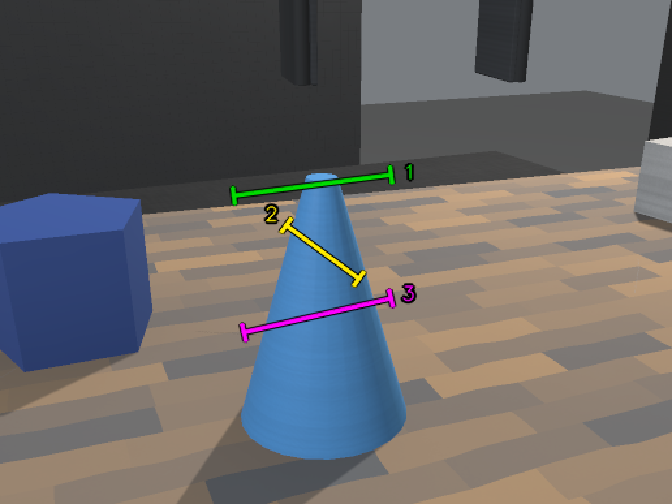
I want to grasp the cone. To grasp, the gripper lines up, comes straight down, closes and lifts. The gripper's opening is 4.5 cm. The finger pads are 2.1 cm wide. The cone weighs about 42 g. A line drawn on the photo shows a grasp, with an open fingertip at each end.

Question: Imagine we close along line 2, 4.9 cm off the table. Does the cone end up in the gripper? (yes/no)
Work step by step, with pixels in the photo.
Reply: Open fingertips: [286, 225] and [358, 278]
Way in: clear.
The fingers overlap it by 1.8 cm from their tips.
Width at the pads: 1.7 cm
Once gripped, the pads press on it about 15° from head-on.
Weight: about 42 g
Center of mass: [323, 348], 0.0 cm horizontally from the middle of where it's gripped
The pads can hold that.
Answer: yes
